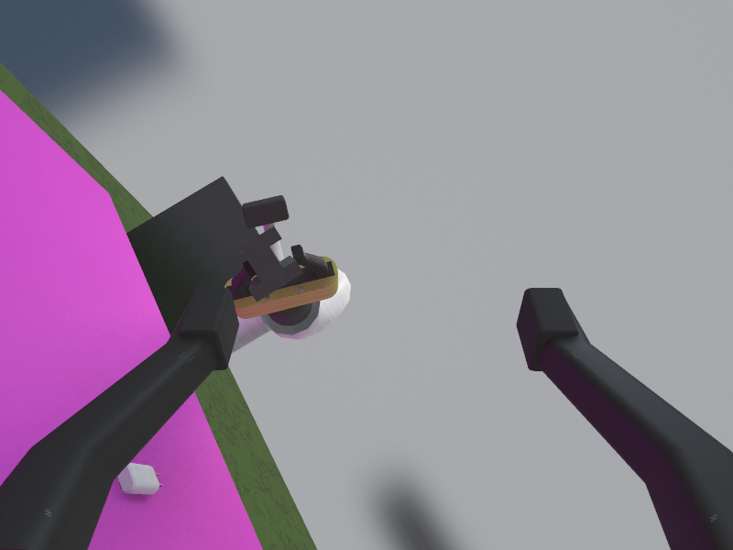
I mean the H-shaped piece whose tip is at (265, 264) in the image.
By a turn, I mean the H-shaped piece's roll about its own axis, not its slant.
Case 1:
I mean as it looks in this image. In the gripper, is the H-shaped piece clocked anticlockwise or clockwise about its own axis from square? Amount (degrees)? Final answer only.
anticlockwise, 18 degrees
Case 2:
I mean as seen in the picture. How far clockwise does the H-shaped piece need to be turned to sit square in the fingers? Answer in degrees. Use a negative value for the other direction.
18
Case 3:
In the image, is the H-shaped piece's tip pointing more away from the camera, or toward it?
toward
